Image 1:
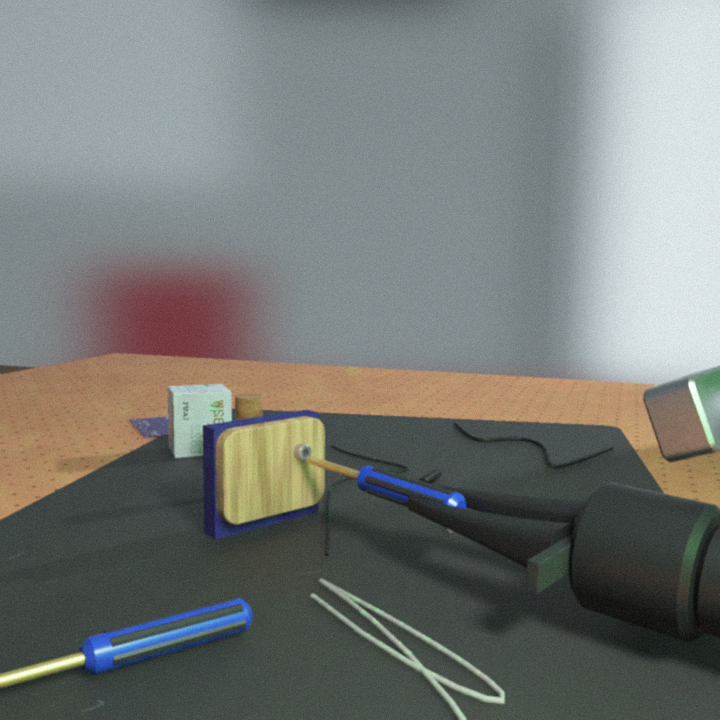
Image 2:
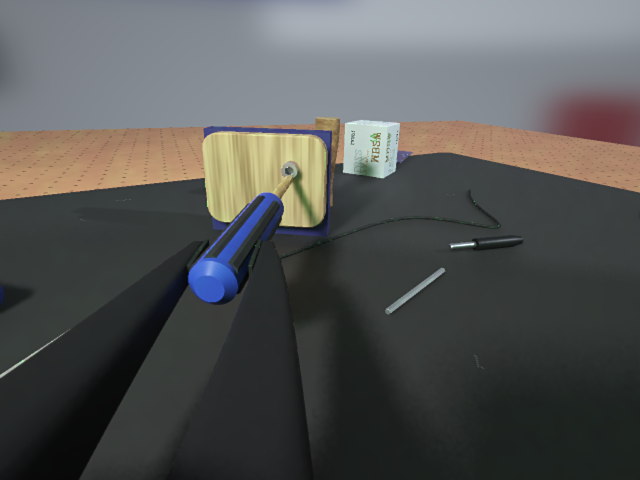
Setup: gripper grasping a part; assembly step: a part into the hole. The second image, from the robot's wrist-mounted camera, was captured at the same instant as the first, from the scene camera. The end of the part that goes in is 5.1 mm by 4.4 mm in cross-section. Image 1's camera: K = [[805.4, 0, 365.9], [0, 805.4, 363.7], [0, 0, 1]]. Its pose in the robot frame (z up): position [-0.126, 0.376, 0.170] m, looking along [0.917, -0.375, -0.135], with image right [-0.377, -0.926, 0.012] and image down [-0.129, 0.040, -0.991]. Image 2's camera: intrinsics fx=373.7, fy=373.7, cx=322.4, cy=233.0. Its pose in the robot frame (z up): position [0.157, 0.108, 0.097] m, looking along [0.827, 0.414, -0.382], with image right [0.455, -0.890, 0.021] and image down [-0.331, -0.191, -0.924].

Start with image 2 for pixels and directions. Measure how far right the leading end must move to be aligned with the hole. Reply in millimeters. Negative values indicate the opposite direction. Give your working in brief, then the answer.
Leading end at (289, 178), hole at (289, 171)
Gap along the axis ≈ 2.6 mm
Pushed straight in, it lands at (290, 177)
Its miss has a component of 0.9 px right
Scale that way ≈ 1.66 px/mm
Offset = 0.9 / 1.66 = 0.5 mm
Final answer: -0.5
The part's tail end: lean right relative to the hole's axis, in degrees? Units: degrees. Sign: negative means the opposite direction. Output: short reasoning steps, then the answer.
Leading end at (289, 178)
50 mm back along its center line: (269, 206)
If it were straight, that would be at (267, 204)
The difference has a component of 1.2 px right
At about 2.1 px/mm, that's 1.2 / 2.1 = 0.6 mm
Its tail end leans asin(0.6 / 50) = 1° that way, so its leading end points left
Final answer: 1
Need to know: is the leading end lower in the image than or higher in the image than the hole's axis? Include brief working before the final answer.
Leading end at (289, 178), hole at (289, 171)
Gap along the axis ≈ 2.6 mm
Pushed straight in, it lands at (290, 177)
Its miss has a component of 6.1 px down in the image
Scale that way ≈ 1.66 px/mm
Offset = 6.1 / 1.66 = 3.7 mm
Final answer: Lower
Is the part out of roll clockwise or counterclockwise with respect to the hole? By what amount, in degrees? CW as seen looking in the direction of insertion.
Can't tell exactly from this view: probably between 4° clockwise and 24° counterclockwise. I'd look again from closer, or from another side.
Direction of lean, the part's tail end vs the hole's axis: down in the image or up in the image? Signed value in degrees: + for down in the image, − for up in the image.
1
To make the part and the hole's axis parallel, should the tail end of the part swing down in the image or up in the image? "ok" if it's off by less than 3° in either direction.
ok
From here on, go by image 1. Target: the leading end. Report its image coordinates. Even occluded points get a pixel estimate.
(309, 459)
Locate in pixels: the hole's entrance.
(305, 453)
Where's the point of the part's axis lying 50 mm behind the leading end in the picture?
(363, 477)
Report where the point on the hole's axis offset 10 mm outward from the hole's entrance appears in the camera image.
(315, 456)
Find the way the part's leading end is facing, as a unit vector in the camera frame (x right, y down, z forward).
[-0.68, -0.12, 0.72]
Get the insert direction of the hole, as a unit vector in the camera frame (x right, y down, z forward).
[-0.68, -0.11, 0.73]
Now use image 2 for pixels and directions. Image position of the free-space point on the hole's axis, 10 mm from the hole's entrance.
(285, 175)
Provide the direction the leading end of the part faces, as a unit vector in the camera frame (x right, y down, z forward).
[0.11, -0.39, 0.91]
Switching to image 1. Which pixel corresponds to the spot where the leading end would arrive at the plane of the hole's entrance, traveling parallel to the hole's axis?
(306, 458)
